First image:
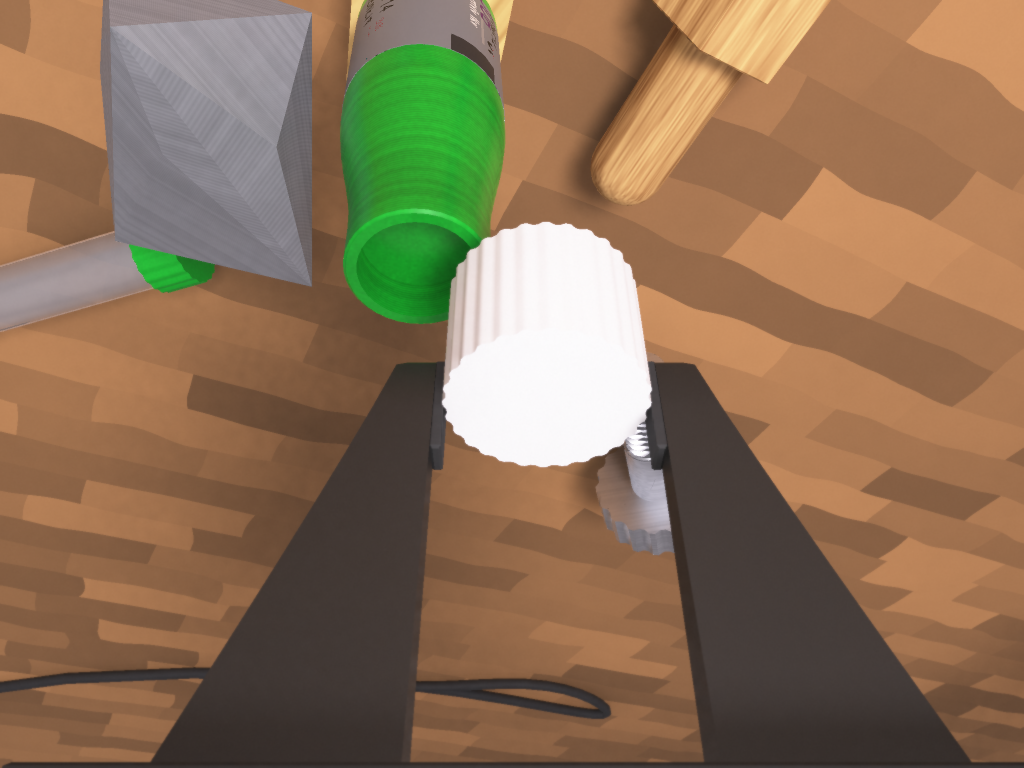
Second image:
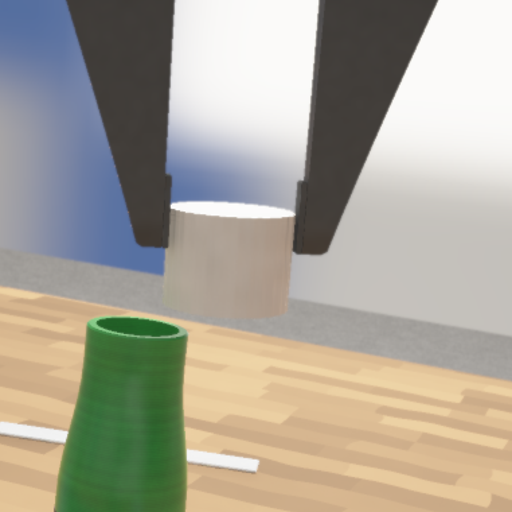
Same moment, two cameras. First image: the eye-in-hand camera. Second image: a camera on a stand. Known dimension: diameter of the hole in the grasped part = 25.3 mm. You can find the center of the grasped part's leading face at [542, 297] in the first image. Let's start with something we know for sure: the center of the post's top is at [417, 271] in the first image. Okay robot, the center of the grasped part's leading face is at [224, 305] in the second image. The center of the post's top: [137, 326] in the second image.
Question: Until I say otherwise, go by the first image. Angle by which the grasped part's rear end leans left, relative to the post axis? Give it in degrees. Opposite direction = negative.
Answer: 3

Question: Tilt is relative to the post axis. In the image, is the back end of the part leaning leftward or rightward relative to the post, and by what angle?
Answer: Leftward, 3°

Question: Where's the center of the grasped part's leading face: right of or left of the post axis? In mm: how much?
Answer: Right, 20.4 mm

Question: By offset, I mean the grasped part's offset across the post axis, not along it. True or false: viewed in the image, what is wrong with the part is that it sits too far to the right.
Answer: True
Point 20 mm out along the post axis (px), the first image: [414, 357]
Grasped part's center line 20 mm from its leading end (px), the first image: [546, 388]
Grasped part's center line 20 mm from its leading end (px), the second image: [230, 222]
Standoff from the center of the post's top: 7.0 mm
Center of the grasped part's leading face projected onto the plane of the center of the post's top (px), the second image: [221, 334]
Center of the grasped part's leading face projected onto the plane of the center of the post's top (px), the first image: [539, 269]
